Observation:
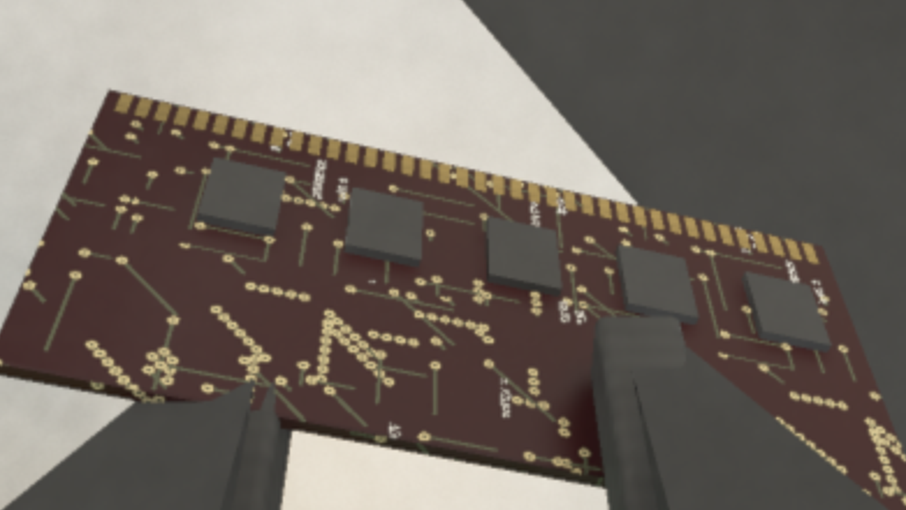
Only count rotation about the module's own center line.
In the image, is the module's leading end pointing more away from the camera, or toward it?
away
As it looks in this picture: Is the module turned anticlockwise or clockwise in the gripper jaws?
clockwise
